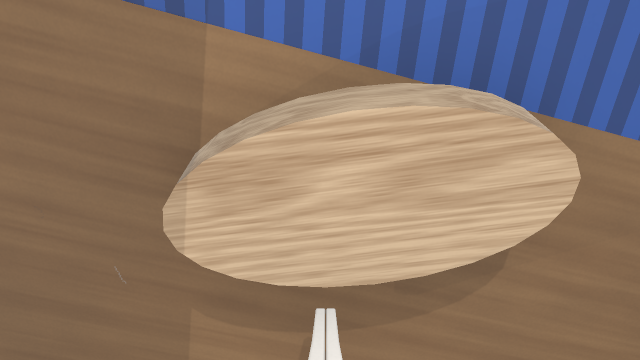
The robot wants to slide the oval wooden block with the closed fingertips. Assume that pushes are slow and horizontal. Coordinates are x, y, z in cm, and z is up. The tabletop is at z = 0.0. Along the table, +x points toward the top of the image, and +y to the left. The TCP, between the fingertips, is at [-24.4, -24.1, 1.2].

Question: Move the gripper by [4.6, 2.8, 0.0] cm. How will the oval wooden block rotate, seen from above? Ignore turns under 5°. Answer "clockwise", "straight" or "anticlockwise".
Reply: clockwise
